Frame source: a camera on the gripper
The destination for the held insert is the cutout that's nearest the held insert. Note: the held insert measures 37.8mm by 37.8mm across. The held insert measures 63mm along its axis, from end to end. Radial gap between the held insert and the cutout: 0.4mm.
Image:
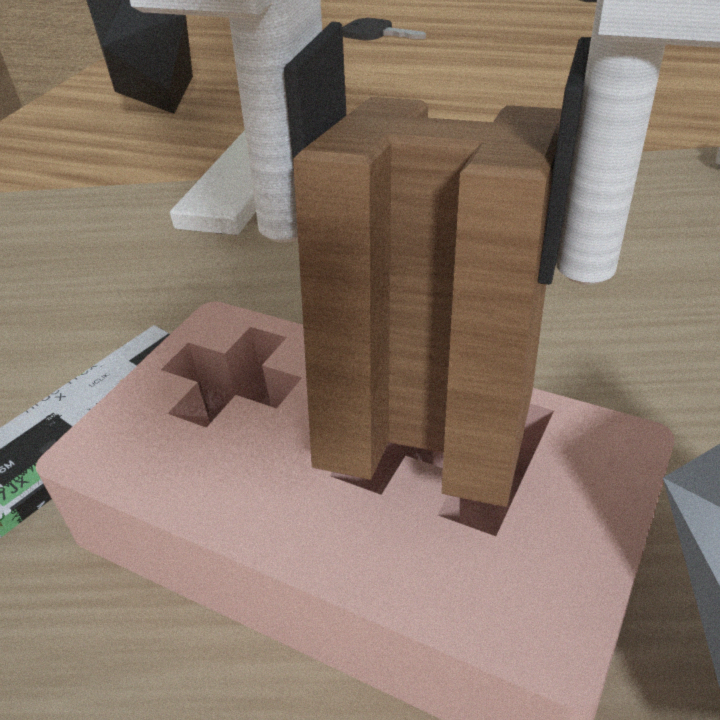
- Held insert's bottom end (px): (428, 432)
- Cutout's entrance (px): (444, 442)
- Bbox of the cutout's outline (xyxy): [330, 372, 553, 529]
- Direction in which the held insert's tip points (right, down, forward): [0.01, 0.85, 0.53]
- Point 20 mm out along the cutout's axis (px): (443, 377)
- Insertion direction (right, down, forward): [0.08, 0.75, 0.66]
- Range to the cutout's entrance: 17.4 cm
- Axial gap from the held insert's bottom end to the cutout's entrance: 12 mm
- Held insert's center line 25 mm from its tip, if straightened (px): (425, 340)
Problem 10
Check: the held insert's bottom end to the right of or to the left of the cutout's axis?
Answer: Left
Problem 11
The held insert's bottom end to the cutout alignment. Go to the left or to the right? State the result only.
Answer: Right
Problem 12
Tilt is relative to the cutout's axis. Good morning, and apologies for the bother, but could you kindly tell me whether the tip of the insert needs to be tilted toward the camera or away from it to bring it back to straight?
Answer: Away
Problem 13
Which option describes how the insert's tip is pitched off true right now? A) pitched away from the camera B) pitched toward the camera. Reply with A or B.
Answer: B
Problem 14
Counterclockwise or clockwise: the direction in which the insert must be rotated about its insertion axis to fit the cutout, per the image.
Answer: clockwise
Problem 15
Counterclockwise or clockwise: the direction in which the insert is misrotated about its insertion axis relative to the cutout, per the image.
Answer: counterclockwise
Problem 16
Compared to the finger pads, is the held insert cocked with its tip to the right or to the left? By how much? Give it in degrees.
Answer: 1° right
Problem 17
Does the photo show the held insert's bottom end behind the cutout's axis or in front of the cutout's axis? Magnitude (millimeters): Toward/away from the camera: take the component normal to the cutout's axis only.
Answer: 8 mm in front
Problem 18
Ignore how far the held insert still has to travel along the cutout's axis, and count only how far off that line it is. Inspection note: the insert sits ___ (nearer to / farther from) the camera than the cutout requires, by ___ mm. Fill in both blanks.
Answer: Nearer to, 8 mm
